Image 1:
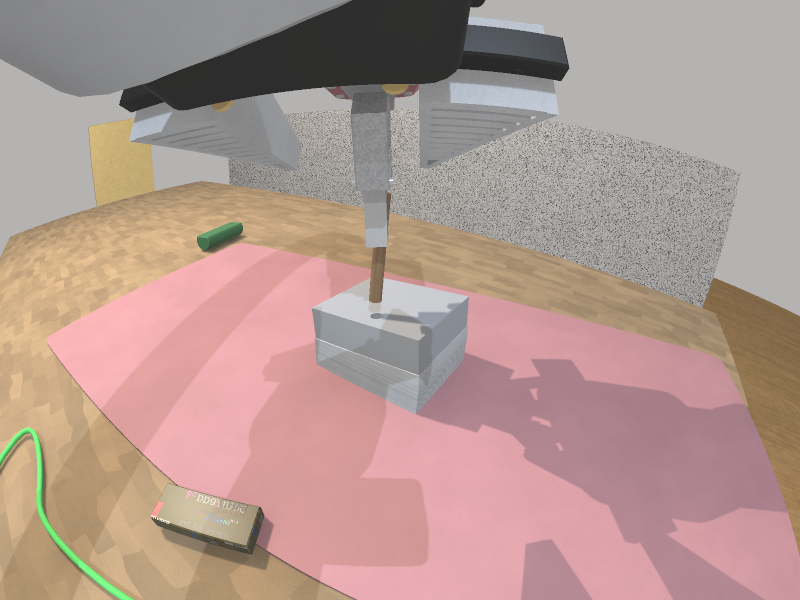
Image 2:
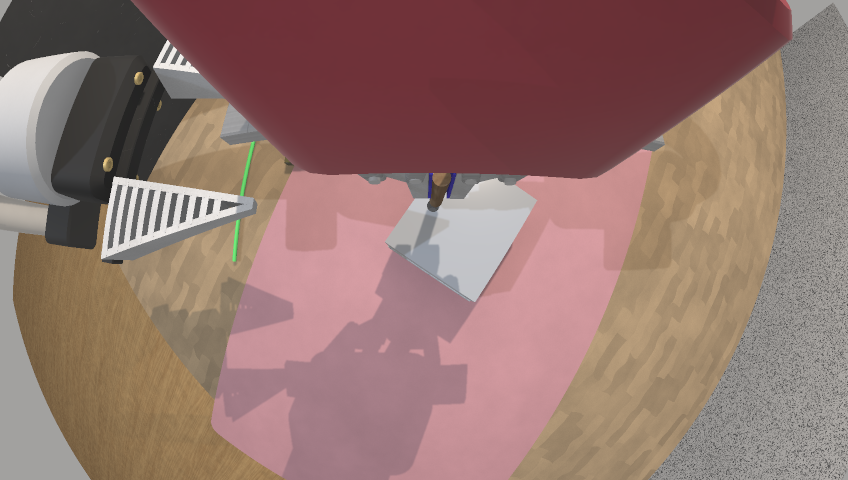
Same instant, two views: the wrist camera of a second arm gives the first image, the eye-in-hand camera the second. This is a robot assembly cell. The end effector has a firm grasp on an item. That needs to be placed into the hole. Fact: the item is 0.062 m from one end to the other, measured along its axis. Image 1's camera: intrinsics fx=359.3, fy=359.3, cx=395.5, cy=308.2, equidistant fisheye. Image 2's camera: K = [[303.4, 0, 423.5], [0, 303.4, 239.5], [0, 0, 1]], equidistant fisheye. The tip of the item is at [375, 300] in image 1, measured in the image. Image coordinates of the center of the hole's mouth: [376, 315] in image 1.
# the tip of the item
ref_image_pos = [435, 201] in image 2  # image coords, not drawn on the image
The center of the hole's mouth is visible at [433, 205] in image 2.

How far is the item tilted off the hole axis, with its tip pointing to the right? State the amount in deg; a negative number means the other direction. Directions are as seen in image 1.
-7
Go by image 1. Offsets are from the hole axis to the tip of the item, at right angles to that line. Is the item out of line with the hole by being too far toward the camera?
No
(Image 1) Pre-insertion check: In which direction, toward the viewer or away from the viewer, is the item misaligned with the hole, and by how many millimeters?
Away from the viewer, 1.3 mm
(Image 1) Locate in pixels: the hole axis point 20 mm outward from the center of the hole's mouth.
[375, 284]
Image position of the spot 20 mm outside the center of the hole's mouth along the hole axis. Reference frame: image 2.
[434, 196]
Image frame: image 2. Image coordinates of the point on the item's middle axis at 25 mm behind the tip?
[437, 193]
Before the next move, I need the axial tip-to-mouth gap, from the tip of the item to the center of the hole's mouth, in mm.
9.5
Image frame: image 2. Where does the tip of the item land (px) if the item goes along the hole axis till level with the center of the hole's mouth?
[435, 205]
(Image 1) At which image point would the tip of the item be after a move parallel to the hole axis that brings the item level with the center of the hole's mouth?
[376, 315]
